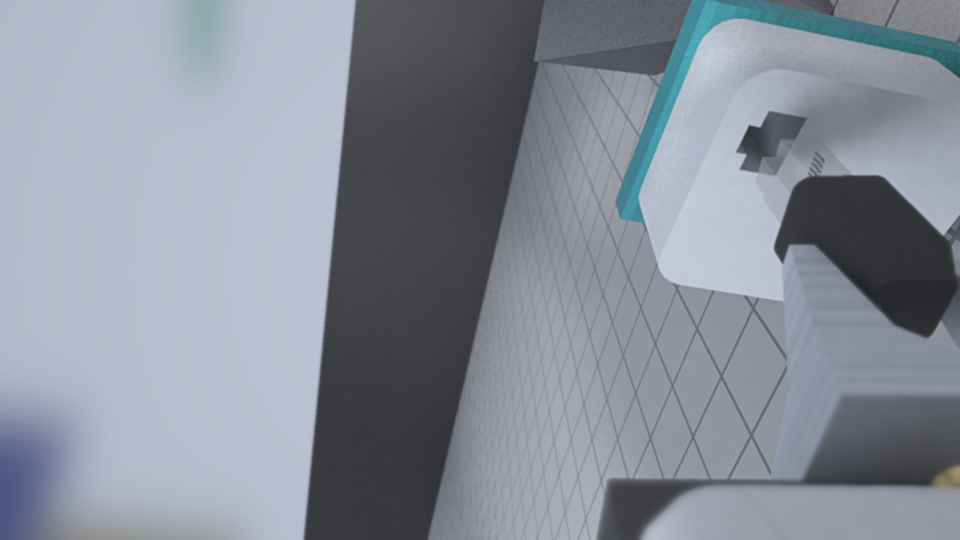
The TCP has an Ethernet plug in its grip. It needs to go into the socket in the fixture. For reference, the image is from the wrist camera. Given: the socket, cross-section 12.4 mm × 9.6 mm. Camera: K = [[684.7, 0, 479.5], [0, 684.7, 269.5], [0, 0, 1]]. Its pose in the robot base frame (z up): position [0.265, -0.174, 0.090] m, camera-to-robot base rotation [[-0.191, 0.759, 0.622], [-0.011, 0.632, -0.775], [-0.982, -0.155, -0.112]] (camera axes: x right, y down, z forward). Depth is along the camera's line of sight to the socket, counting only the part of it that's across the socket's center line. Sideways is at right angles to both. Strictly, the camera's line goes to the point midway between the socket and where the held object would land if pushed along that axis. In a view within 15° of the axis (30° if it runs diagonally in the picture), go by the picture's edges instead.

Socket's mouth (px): (772, 144)
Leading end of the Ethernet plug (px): (789, 169)
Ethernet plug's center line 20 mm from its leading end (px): (842, 234)
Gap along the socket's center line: 8.8 mm
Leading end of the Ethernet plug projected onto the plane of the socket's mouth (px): (773, 144)
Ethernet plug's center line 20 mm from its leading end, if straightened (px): (834, 237)
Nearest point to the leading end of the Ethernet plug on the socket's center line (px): (788, 169)

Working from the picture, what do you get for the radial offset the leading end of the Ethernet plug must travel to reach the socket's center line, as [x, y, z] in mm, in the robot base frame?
[0.1, 0.0, 0.2]

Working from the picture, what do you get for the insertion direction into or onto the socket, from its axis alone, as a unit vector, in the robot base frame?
[0.00, -1.00, 0.00]

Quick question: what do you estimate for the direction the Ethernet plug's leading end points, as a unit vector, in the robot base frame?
[0.04, -1.00, 0.04]

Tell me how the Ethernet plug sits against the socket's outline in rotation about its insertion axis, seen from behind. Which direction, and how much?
Counterclockwise, 11 degrees

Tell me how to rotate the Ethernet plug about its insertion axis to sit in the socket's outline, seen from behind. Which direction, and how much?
Clockwise, 11 degrees
